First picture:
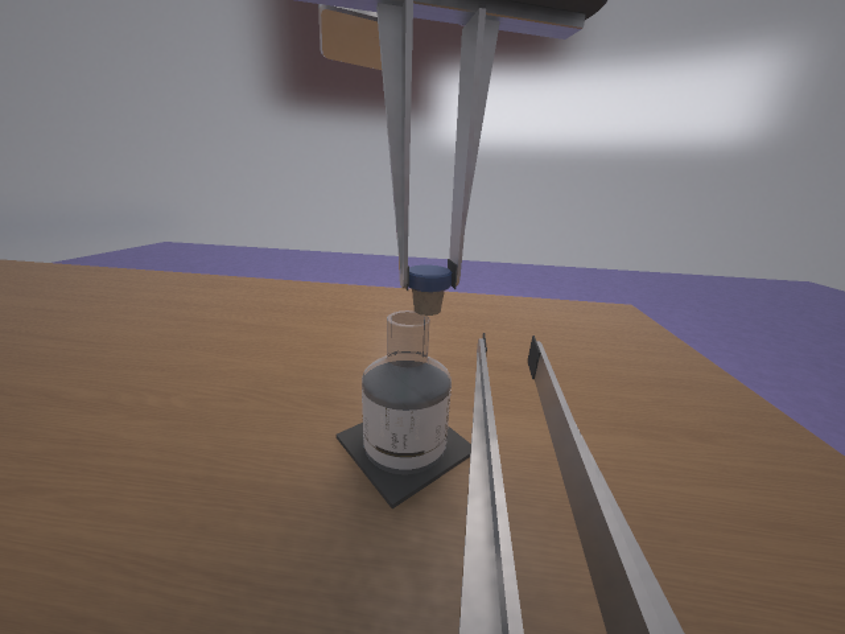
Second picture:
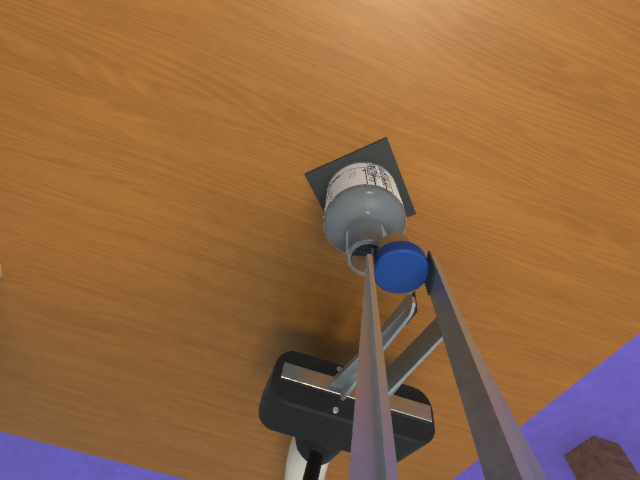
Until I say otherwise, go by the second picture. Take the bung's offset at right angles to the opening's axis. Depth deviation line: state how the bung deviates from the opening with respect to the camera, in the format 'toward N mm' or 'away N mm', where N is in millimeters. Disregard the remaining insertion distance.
toward 6.2 mm
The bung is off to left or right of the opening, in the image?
Right
